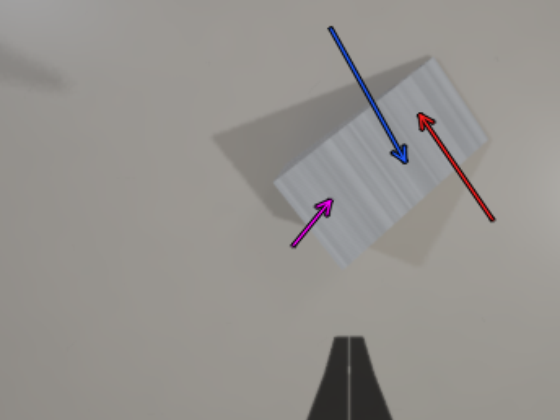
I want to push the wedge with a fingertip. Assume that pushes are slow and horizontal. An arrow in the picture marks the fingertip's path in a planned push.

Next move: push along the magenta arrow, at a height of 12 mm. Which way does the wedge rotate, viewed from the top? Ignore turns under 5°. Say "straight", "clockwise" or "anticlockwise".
straight
